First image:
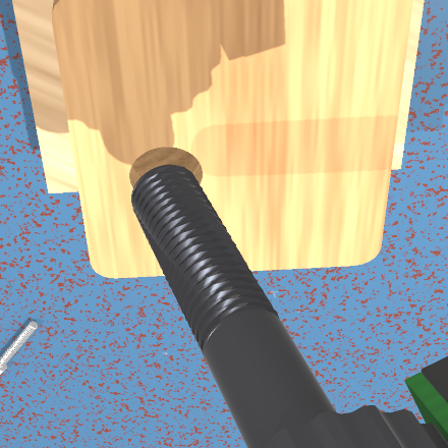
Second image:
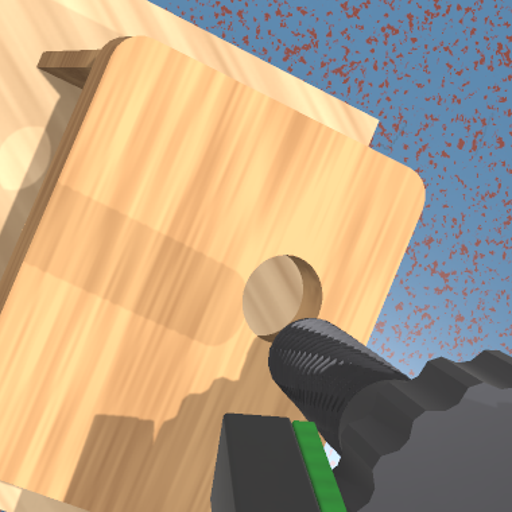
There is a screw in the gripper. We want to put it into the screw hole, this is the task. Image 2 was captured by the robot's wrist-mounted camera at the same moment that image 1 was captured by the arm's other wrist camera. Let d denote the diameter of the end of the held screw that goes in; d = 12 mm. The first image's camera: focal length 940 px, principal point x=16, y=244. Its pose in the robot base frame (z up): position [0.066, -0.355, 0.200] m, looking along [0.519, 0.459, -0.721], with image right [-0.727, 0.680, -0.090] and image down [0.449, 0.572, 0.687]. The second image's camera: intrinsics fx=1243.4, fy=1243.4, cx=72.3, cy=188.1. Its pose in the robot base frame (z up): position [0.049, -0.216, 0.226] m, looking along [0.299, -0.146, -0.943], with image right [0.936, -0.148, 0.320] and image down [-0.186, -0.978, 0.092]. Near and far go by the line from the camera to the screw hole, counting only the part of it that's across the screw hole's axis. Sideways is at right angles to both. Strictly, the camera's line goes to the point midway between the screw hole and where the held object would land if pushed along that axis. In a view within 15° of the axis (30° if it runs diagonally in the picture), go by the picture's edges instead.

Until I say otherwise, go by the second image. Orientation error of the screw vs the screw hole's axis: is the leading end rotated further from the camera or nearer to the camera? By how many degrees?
Further, 16°

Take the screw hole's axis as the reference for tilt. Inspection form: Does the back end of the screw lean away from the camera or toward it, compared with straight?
The back end leans 16° toward the camera.

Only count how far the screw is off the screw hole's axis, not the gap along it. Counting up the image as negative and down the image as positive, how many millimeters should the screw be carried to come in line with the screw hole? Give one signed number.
-6.4 mm
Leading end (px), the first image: x=163, y=192
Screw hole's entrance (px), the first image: x=165, y=175
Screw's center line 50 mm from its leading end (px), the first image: x=275, y=400
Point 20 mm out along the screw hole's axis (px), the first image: x=168, y=250
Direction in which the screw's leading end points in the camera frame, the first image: [-0.16, -0.58, 0.80]
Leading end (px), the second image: x=309, y=358
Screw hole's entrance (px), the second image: x=282, y=299
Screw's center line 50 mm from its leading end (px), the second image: x=425, y=462
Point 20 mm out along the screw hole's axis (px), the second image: x=354, y=325
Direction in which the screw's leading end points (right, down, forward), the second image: [-0.04, -0.07, 1.00]
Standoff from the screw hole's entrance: 12.4 mm
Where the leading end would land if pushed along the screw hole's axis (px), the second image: x=267, y=339
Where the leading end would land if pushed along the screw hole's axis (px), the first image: x=161, y=148

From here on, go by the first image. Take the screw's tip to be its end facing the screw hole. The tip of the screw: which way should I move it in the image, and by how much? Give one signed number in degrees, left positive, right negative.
-15°

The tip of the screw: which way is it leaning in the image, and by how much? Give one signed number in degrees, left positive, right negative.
15°
